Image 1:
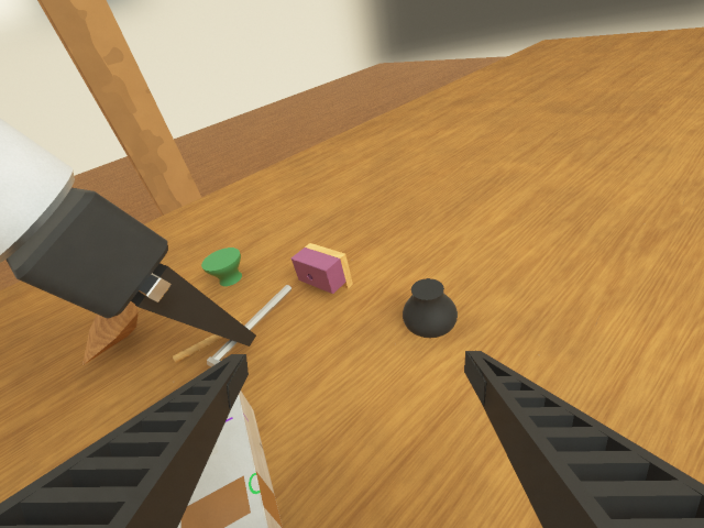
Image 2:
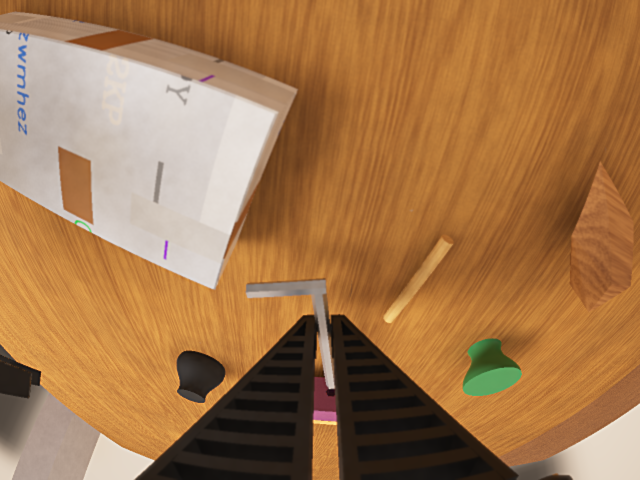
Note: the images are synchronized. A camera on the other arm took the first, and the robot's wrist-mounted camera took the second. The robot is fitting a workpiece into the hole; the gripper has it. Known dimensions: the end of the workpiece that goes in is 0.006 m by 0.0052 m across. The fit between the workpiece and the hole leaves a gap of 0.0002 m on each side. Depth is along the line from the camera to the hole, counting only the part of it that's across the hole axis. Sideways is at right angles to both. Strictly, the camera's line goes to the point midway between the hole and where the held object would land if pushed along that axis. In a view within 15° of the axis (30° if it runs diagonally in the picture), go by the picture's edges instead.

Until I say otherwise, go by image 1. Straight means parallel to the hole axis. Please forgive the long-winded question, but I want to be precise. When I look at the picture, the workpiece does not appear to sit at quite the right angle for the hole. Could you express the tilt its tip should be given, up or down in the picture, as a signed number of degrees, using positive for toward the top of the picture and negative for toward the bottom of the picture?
-4°
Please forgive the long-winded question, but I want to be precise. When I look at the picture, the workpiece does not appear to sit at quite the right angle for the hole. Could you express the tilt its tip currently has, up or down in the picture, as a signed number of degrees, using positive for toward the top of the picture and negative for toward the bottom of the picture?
+4°
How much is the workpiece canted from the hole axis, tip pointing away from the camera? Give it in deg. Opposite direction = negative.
1
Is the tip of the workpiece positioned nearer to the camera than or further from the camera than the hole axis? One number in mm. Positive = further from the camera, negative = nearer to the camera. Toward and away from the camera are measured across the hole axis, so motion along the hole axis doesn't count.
-3
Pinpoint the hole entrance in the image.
(309, 277)
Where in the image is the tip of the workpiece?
(289, 287)
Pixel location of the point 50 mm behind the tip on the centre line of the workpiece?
(242, 333)
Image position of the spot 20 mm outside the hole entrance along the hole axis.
(292, 291)
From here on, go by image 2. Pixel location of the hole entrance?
(331, 391)
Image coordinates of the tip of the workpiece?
(331, 384)
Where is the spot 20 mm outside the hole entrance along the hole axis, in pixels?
(330, 377)
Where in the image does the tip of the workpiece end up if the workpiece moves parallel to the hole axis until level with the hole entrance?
(332, 399)
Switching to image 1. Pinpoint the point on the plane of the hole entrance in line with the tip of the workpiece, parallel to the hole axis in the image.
(307, 271)
